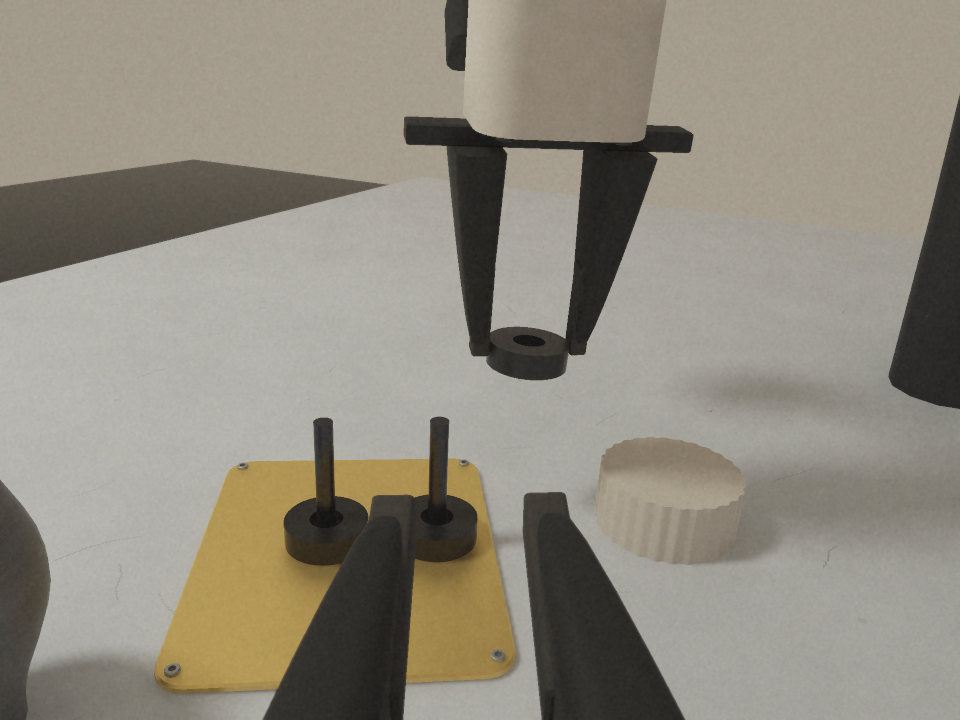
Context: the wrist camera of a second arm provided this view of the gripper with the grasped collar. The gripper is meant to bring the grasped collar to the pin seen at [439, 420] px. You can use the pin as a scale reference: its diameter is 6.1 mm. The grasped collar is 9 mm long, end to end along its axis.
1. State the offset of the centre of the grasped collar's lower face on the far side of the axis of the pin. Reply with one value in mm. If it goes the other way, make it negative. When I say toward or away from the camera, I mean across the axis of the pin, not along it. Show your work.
Bottom at (526, 364), pin at (439, 420)
Gap along the axis ≈ 11.3 mm
Pushed straight on, it lands at (523, 394)
Its miss has a component of 30.5 px away from the camera
Scale that way ≈ 1.31 px/mm
Offset = 30.5 / 1.31 = 23.3 mm
Answer: 23.3
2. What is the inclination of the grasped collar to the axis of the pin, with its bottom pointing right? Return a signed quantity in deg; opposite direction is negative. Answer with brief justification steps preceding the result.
Bottom at (526, 364)
10 mm back along its center line: (529, 337)
If it were straight, that would be at (528, 336)
The difference has a component of 1.4 px right
At about 2.99 px/mm, that's 1.4 / 2.99 = 0.5 mm
Its tail end leans asin(0.5 / 10) = 3° that way, so its bottom points left
Answer: -3
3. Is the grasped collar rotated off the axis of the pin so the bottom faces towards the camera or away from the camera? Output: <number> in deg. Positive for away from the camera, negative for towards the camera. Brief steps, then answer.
Bottom at (526, 364)
10 mm back along its center line: (529, 337)
If it were straight, that would be at (528, 336)
The difference has a component of 0.1 px away from the camera
At about 1.04 px/mm, that's 0.1 / 1.04 = 0.1 mm
Its tail end leans asin(0.1 / 10) = 1° that way, so its bottom points towards the camera
Answer: -1
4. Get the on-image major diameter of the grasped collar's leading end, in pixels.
81 px
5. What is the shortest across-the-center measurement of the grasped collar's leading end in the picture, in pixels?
30 px
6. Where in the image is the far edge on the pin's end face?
(440, 416)
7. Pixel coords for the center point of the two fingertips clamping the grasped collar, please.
(527, 351)
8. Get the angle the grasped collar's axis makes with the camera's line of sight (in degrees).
68 degrees
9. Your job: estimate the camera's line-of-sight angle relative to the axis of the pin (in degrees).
63 degrees
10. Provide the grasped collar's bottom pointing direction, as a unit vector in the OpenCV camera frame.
[-0.09, 0.92, 0.37]
